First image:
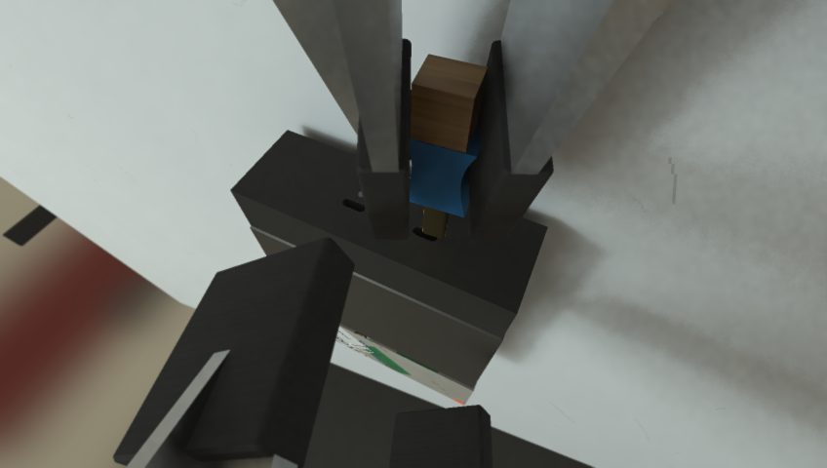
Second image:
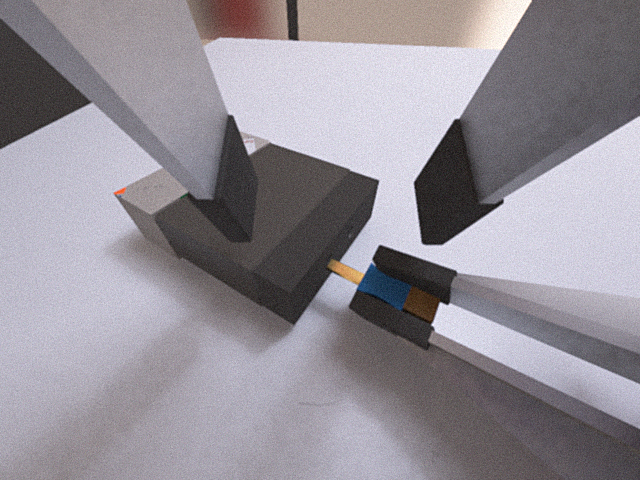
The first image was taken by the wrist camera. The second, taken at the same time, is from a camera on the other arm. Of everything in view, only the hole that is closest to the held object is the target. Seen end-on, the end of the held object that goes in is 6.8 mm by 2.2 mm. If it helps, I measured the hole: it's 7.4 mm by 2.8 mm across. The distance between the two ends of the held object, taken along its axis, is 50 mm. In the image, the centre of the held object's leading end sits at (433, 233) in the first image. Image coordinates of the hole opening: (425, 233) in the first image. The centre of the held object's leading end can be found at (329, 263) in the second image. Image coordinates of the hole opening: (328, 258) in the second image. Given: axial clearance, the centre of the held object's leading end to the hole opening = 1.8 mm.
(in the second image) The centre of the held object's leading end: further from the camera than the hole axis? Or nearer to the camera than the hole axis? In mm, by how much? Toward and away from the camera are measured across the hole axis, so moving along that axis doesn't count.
1.2 mm nearer
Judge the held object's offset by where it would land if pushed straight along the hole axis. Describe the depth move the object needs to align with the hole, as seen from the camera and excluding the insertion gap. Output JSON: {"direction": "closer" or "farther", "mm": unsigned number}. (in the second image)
{"direction": "farther", "mm": 1.2}
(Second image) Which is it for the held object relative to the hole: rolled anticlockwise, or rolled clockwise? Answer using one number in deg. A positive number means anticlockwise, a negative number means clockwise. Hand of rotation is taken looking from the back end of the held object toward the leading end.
6.0
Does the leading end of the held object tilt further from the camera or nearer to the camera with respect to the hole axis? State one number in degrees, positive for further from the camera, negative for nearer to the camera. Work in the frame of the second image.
0.0
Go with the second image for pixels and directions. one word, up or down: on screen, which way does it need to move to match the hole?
up
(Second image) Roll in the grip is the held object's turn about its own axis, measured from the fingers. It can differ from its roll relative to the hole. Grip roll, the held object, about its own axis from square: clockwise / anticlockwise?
Clockwise
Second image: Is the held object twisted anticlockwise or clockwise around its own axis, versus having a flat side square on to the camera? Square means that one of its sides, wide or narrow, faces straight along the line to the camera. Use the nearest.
Clockwise
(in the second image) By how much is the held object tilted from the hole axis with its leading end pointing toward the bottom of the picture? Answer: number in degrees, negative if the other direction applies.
0.0
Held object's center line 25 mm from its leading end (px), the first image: (440, 173)
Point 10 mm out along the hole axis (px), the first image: (426, 213)
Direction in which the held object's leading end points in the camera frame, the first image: [-0.01, 0.54, 0.84]
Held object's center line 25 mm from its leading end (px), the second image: (377, 287)
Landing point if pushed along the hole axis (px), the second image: (326, 262)
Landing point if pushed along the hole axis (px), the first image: (433, 236)
